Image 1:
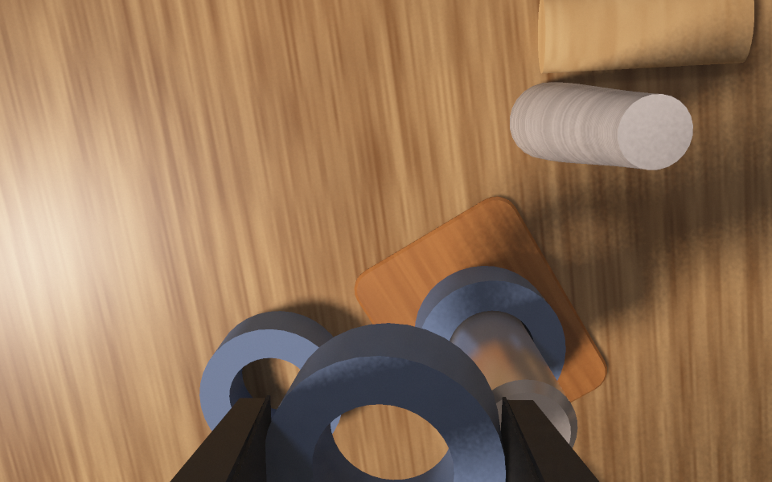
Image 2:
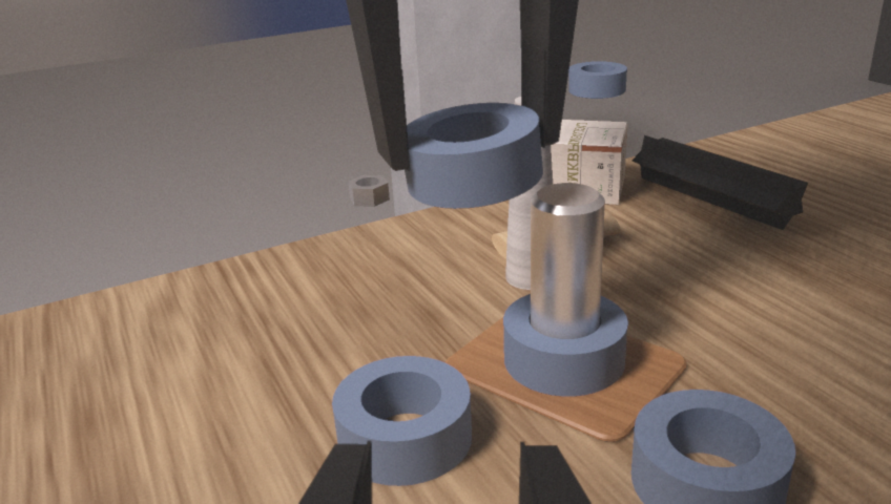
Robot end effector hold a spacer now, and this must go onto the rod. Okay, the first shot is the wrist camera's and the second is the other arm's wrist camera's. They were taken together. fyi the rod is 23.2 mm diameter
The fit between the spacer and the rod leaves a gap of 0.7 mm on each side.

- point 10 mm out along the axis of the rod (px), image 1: [536, 460]
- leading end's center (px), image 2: [475, 178]
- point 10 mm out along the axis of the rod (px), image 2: [568, 164]
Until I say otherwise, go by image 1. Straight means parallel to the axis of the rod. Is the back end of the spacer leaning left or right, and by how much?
Left, 5.5°
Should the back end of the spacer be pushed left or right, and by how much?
Right, 5.5°
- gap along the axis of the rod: 8.0 mm
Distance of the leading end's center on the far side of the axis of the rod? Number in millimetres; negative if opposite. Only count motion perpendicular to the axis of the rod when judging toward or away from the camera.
-12.9
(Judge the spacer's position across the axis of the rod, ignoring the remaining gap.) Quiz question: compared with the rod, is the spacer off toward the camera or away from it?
Toward it
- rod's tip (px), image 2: [567, 194]
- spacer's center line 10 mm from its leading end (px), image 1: [386, 449]
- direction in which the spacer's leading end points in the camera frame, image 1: [0.10, -0.21, 0.97]
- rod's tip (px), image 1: [525, 434]
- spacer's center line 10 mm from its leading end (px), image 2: [470, 148]
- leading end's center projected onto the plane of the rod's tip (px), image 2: [475, 202]
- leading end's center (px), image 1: [391, 423]
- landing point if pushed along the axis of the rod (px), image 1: [391, 405]
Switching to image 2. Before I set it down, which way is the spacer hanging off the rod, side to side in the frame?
Left
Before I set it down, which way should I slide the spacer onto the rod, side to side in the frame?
Right
